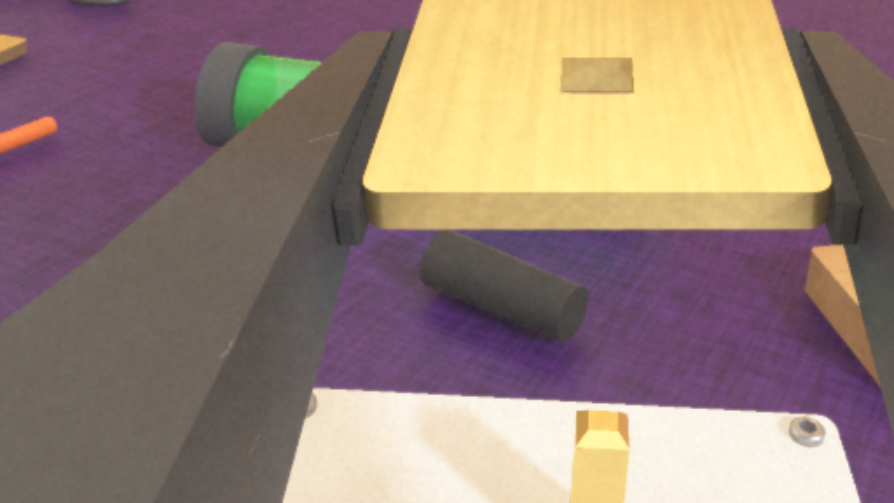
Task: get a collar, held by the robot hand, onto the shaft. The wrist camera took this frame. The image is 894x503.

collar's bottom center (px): (597, 109)
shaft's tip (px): (603, 420)
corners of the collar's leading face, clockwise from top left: (429, 22), (765, 22), (830, 231), (363, 231)
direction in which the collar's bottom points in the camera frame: [0.00, 0.87, 0.49]
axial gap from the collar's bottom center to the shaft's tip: 45.7 mm
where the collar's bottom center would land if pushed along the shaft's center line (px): (571, 443)
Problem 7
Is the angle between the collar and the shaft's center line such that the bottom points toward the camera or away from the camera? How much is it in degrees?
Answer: away, 8.0 deg
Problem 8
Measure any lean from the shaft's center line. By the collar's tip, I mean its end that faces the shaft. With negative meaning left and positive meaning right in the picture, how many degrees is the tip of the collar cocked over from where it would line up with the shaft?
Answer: 3.5°
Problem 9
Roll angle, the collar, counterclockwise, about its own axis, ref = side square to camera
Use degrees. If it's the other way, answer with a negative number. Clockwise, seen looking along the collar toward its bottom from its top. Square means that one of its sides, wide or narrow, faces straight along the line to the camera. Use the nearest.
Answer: 0.0
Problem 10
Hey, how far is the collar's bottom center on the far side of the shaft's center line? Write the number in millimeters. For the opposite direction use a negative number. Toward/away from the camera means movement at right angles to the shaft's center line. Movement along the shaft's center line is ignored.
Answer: -4.7
